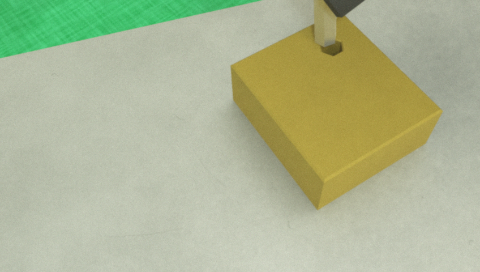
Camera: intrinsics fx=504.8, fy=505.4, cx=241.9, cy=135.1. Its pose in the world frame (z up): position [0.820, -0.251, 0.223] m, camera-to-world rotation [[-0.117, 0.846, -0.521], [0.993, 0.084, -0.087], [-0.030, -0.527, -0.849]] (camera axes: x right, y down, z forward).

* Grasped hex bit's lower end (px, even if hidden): x=325, y=39
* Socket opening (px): x=331, y=46
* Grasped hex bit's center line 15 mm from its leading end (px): x=325, y=11
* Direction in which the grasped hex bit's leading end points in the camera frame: [0.14, 0.54, 0.83]

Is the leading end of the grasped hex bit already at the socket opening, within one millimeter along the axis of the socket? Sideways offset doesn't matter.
Yes
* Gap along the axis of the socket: 0.5 mm
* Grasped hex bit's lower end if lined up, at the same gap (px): x=331, y=45

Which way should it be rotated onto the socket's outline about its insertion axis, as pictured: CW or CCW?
CCW

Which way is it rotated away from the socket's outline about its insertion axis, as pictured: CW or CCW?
CW

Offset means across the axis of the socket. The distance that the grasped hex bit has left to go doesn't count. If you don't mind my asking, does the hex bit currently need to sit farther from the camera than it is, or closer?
closer

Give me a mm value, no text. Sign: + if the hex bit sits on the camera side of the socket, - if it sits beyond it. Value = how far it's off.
-2.6

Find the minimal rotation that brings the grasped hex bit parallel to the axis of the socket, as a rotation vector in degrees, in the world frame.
[-6, 0, 0]

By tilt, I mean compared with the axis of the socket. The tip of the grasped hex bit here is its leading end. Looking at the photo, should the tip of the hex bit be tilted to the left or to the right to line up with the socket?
To the left.

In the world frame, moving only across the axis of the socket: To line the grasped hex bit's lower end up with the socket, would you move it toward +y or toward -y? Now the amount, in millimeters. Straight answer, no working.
+y, 2.6 mm

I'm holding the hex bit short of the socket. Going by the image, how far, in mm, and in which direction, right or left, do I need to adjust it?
2.9 mm, right

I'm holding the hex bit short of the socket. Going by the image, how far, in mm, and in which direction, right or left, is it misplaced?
2.9 mm, left

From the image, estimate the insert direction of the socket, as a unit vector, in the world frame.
[0.00, 0.00, -1.00]

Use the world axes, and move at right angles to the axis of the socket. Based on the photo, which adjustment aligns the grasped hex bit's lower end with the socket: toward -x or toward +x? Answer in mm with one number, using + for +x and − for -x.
+2.8
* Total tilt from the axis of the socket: 6°
